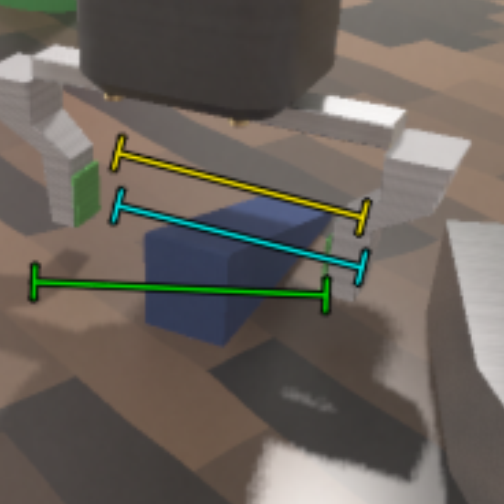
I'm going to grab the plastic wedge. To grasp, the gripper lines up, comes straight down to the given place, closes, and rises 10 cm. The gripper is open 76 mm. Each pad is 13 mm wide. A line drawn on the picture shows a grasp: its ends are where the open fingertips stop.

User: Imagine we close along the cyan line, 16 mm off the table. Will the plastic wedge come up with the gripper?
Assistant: Yes
